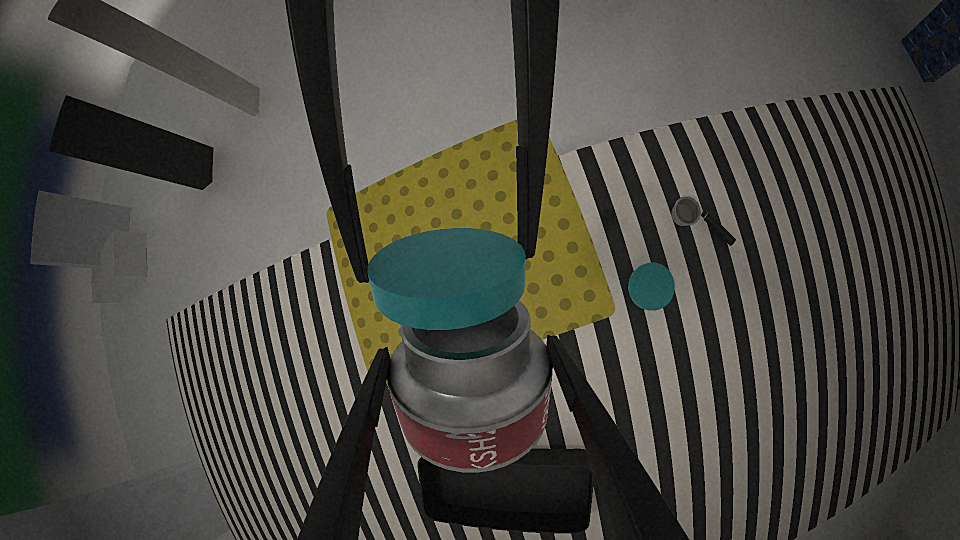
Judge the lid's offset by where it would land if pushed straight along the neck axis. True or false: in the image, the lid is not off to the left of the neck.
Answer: False
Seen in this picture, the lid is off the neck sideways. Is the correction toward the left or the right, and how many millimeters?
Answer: Toward the right, 5.1 mm
